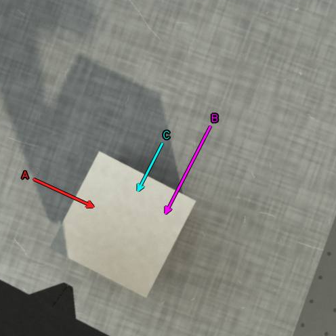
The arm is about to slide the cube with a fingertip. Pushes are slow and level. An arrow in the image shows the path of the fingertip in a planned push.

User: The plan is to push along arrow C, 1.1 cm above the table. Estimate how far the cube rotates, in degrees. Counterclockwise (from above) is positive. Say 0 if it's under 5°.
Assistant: 0

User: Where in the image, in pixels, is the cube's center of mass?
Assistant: (123, 221)

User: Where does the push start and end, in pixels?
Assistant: From (162, 143) to (138, 190)
